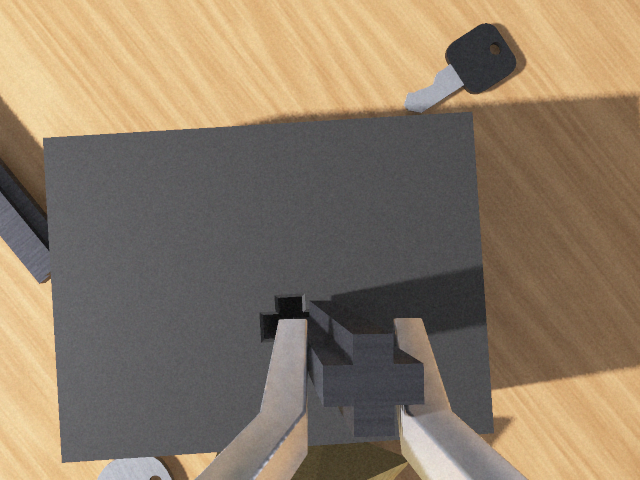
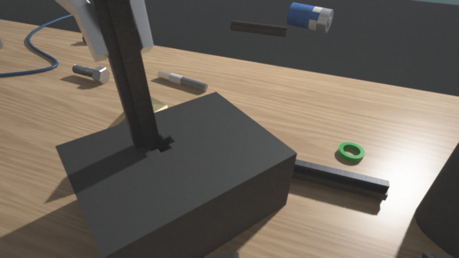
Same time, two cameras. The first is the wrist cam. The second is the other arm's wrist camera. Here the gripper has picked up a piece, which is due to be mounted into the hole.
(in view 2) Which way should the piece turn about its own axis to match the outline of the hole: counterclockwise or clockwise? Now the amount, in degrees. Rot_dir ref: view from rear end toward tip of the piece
counterclockwise, 3 degrees
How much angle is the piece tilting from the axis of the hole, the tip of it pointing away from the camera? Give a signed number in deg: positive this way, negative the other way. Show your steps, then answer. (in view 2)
Tip at (146, 141)
50 mm back along its center line: (125, 59)
If it were straight, that would be at (131, 57)
The difference has a component of 1.6 px towards the camera
At about 0.91 px/mm, that's 1.6 / 0.91 = 1.8 mm
Its rear end leans asin(1.8 / 50) = 2° that way, so its tip points away from the camera
=> 2
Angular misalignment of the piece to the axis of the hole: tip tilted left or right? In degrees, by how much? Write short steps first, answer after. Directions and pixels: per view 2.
Tip at (146, 141)
50 mm back along its center line: (125, 59)
If it were straight, that would be at (131, 57)
The difference has a component of 5.6 px left
At about 2.3 px/mm, that's 5.6 / 2.3 = 2.4 mm
Its rear end leans asin(2.4 / 50) = 3° that way, so its tip points right
=> right, 3 degrees
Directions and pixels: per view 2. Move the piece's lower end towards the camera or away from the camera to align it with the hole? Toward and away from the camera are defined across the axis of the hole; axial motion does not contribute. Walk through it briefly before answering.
Tip at (146, 141), hole at (159, 143)
Gap along the axis ≈ 4.0 mm
Pushed straight in, it lands at (147, 147)
Its miss has a component of 1.9 px towards the camera
Scale that way ≈ 1.11 px/mm
Offset = 1.9 / 1.11 = 1.7 mm
=> away
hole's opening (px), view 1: (291, 325)
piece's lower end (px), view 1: (320, 328)
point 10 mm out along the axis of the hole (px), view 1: (291, 330)
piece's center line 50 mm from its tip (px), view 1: (344, 354)
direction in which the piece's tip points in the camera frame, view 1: [-0.07, 0.04, 1.00]
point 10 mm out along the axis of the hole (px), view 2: (157, 129)
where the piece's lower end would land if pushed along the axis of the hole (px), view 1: (320, 326)
